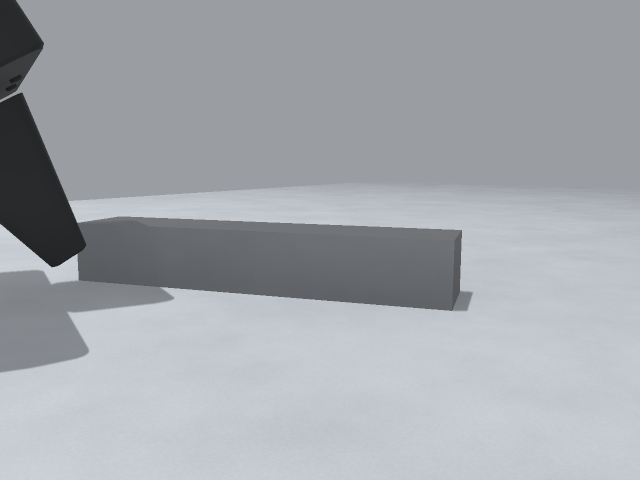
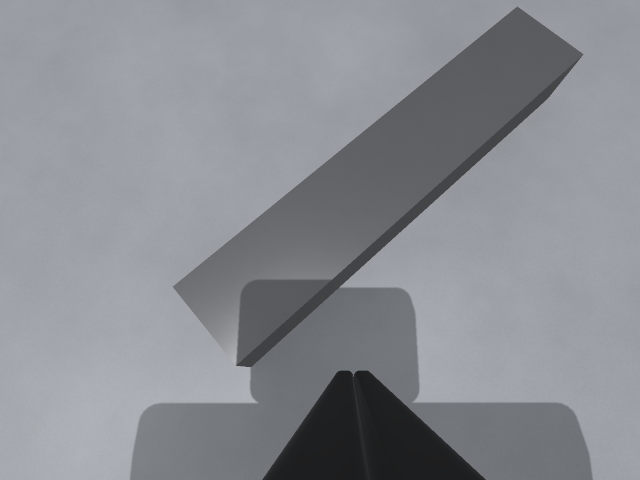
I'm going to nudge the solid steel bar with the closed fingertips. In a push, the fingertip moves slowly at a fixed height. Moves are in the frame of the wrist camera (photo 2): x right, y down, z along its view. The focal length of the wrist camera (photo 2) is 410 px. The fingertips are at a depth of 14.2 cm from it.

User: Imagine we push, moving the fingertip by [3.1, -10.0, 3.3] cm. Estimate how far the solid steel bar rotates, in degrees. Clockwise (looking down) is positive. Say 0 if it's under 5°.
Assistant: 0
